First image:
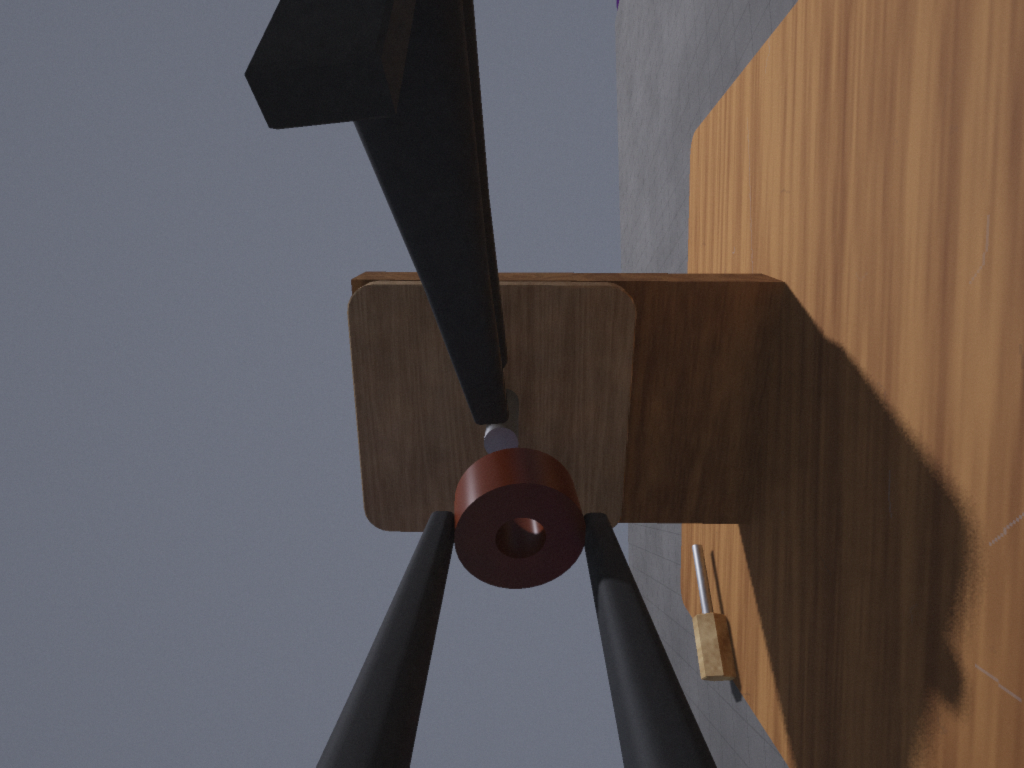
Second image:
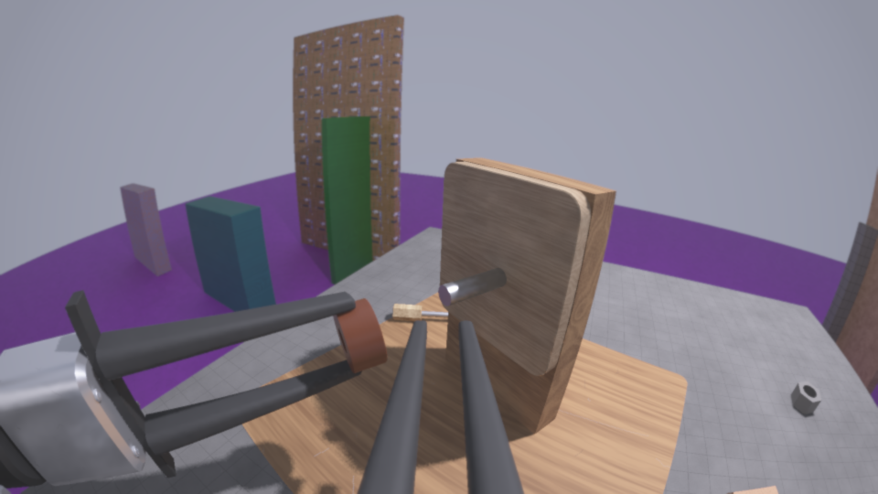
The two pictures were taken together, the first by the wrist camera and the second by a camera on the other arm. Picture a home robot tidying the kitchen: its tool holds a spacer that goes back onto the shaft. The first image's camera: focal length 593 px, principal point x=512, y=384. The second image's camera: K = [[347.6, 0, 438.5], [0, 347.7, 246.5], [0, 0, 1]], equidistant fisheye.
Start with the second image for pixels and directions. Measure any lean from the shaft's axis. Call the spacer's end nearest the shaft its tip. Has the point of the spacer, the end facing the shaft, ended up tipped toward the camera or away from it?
Toward the camera
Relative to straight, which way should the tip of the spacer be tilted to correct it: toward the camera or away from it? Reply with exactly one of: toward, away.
away
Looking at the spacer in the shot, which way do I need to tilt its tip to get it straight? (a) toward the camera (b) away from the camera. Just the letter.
b
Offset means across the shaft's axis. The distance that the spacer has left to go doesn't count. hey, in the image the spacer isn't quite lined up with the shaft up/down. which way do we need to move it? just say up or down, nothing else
up
